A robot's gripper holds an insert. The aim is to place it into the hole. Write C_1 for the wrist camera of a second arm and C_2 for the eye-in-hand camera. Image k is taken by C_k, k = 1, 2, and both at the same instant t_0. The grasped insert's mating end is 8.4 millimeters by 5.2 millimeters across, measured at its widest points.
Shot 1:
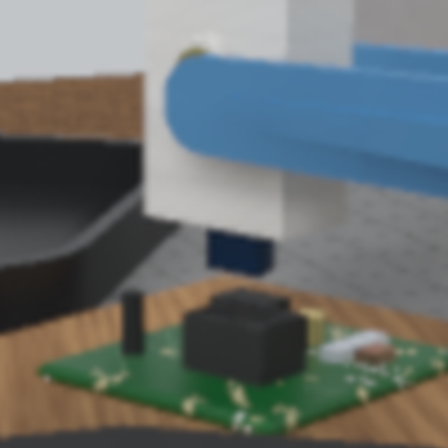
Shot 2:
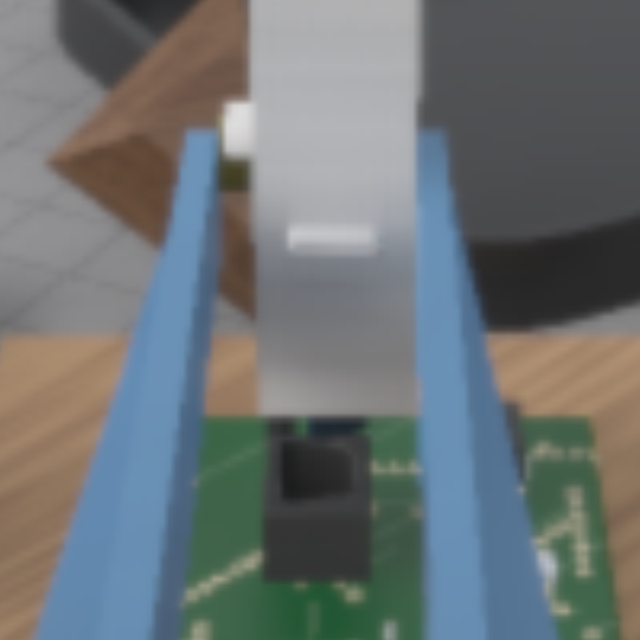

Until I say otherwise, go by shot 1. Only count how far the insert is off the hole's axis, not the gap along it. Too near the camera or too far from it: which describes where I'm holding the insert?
Too far from it.
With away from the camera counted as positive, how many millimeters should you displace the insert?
-2.5 mm
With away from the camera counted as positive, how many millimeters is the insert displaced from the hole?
2.5 mm
